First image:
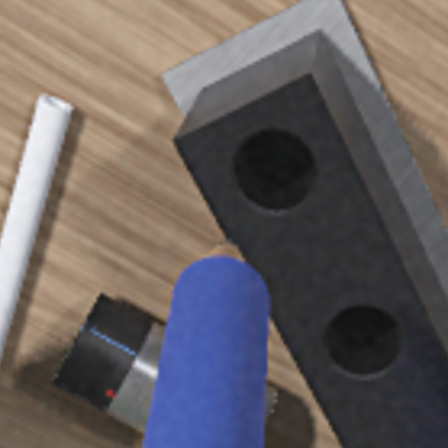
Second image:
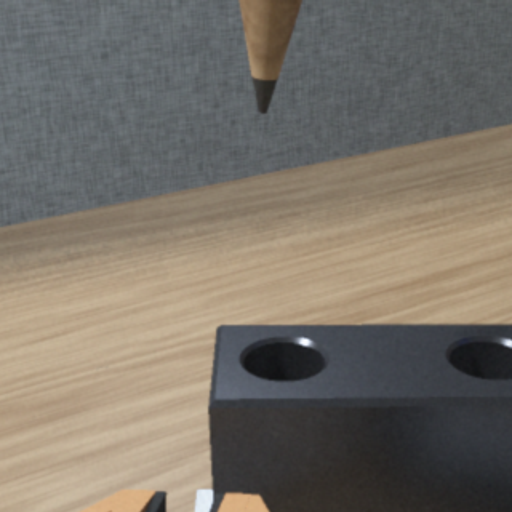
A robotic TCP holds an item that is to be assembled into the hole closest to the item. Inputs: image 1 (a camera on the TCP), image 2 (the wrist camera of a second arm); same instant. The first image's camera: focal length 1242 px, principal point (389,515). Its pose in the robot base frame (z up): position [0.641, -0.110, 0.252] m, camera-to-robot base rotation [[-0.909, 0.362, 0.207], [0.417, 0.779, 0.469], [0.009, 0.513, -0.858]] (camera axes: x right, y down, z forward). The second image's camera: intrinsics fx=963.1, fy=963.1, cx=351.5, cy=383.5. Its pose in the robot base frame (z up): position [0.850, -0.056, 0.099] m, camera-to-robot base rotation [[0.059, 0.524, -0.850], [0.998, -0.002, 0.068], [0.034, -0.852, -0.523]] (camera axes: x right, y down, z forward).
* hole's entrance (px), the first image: (274,172)
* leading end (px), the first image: (228,242)
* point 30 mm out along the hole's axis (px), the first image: (262,219)
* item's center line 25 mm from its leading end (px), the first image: (220,307)
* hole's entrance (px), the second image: (284,358)
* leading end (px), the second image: (262,112)
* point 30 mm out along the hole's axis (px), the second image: (284,211)
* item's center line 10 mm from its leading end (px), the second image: (266,49)
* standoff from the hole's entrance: 48 mm
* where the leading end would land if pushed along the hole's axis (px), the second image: (266,366)
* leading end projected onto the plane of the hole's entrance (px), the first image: (253,162)
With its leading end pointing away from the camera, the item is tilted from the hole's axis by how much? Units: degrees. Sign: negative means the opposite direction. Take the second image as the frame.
-1
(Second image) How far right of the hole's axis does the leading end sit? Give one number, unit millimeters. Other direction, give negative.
-3
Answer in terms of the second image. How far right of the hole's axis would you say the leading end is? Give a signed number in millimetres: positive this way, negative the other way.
-3
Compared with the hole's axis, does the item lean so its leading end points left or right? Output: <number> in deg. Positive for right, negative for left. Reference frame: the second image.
-5
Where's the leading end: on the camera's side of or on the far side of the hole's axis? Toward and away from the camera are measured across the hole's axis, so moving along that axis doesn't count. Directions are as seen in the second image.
camera's side
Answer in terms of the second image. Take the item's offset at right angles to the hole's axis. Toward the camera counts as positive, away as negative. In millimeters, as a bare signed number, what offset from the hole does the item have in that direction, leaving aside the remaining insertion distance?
3
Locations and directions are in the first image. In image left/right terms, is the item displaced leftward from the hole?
Yes
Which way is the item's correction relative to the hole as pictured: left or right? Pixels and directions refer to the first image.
Right
